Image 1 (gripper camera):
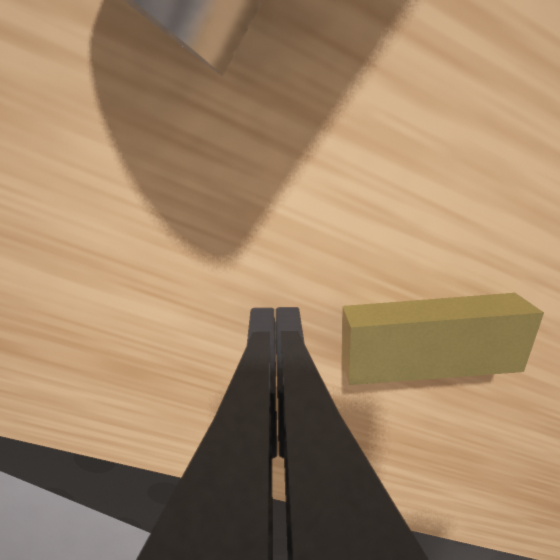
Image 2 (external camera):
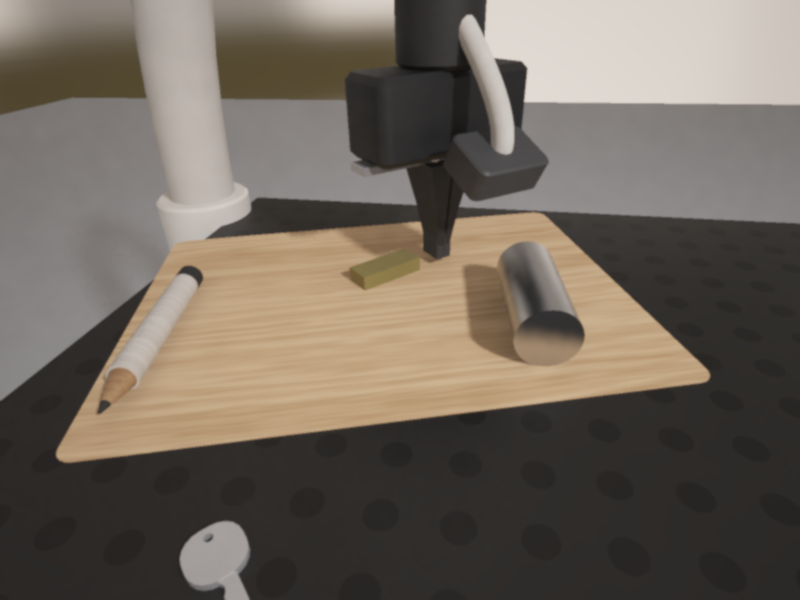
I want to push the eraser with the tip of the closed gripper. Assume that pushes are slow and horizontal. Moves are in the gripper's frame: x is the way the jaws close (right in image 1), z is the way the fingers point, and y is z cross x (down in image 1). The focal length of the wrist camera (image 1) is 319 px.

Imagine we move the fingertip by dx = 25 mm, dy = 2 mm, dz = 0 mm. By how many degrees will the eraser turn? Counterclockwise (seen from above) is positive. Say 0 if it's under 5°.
0

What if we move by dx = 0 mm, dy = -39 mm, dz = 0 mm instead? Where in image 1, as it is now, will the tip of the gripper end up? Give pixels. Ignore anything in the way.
(272, 201)

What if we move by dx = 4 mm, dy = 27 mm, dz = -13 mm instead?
(291, 438)

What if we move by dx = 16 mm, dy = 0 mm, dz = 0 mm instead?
(329, 335)
